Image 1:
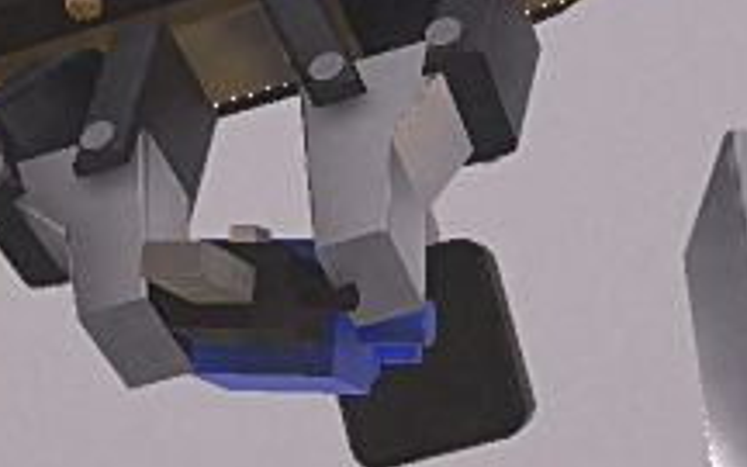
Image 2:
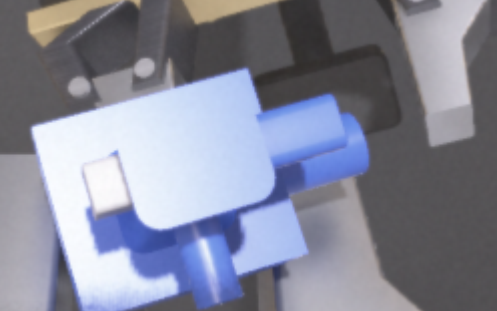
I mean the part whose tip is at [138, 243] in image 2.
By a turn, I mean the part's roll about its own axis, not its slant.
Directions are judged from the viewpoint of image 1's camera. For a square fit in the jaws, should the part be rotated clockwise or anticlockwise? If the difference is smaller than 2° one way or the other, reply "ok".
Anticlockwise
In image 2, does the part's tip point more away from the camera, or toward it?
Away
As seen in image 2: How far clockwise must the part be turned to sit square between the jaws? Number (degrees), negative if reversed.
17
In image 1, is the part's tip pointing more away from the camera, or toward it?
Toward
